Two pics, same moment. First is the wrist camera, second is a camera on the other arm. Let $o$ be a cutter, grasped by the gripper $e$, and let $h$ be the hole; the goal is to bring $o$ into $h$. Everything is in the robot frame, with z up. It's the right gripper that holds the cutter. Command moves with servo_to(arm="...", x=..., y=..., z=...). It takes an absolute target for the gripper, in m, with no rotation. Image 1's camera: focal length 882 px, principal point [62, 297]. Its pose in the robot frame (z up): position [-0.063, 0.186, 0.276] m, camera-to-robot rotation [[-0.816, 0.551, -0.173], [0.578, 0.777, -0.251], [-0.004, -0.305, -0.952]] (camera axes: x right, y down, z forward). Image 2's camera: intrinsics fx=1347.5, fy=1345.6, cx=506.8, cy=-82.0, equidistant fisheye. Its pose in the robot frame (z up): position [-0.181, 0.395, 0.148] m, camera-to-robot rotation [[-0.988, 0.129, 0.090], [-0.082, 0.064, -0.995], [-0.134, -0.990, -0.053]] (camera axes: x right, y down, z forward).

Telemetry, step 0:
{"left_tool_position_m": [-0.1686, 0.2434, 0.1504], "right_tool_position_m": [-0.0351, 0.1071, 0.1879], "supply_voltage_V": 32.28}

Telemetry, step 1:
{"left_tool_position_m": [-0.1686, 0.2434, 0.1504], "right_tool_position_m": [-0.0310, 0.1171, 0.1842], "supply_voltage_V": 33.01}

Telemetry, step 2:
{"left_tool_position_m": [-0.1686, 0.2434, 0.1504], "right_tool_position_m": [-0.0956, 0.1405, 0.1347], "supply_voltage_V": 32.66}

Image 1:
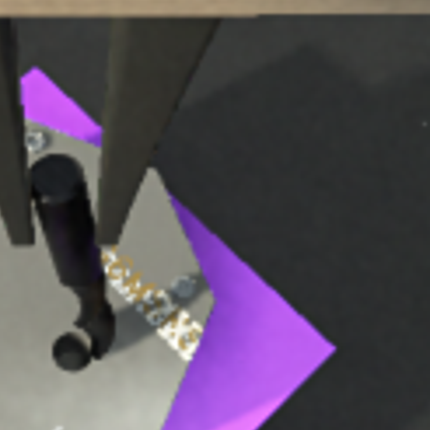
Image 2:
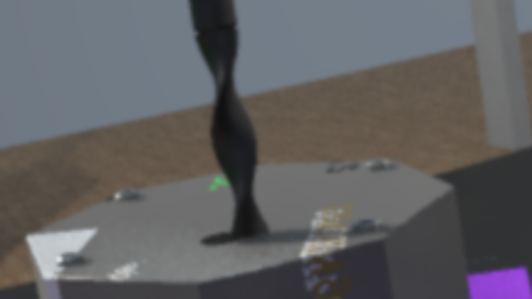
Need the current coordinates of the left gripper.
[-0.1686, 0.2434, 0.1504]
